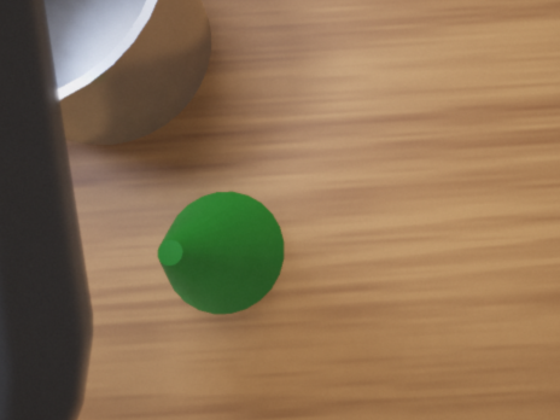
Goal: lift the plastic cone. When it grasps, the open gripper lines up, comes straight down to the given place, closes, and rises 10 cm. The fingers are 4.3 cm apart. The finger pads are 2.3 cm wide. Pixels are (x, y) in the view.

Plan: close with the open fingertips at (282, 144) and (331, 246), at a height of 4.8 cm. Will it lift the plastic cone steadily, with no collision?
No
